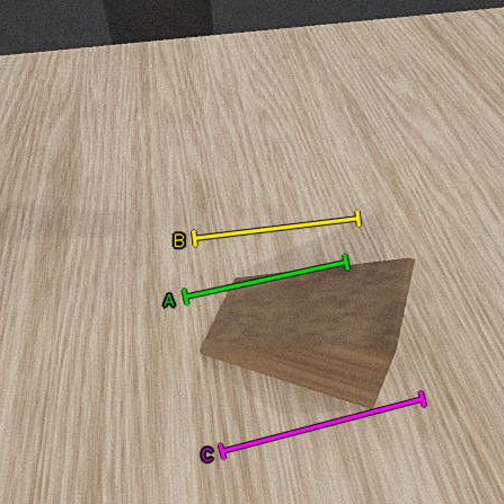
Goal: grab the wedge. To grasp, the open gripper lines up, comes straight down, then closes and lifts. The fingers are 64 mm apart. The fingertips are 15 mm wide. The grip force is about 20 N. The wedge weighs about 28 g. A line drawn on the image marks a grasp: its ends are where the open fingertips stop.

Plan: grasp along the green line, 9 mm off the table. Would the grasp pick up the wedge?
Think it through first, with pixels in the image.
Open fingertips: (185, 296) and (346, 262)
Way in: clear.
The fingers overlap it by 10 mm from their tips.
They meet a corner or a slope.
That's too steep for friction to hold.
Answer: No
